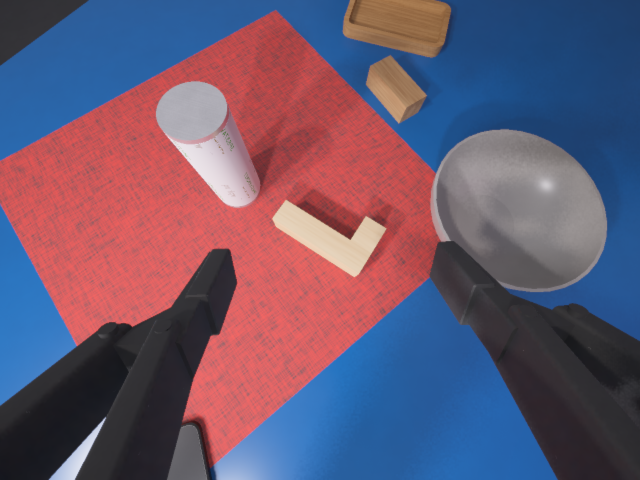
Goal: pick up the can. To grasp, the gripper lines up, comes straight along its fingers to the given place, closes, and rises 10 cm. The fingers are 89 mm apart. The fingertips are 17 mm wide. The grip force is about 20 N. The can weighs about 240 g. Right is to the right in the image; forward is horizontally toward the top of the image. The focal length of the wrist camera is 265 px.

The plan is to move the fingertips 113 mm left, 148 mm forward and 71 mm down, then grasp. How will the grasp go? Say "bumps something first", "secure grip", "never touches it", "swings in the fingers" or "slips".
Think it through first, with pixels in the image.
Open fingertips: (137, 102) and (245, 101)
Their height above the table: 117 mm
Way in: clear.
The fingers overlap it by 32 mm from their tips.
Width at the pads: 53 mm
Once gripped, the pads press on it head-on.
Weight: about 240 g
Center of mass: (221, 158)
The pads can hold that.
Answer: secure grip
